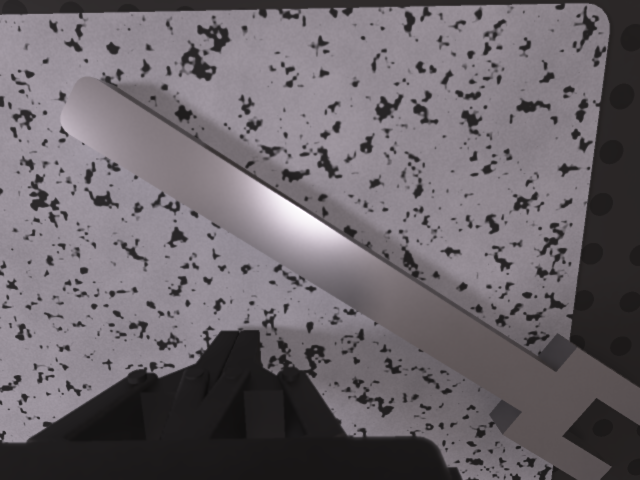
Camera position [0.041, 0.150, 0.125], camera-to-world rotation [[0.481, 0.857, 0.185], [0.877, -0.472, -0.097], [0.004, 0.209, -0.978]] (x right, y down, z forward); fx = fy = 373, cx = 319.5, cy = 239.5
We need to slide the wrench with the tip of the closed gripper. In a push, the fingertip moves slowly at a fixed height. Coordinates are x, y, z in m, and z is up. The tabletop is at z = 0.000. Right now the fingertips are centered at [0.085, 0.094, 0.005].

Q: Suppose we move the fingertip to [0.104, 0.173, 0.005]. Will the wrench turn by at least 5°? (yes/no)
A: no

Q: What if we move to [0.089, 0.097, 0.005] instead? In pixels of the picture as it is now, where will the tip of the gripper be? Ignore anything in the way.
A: [253, 357]

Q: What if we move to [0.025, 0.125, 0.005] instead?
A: [224, 154]
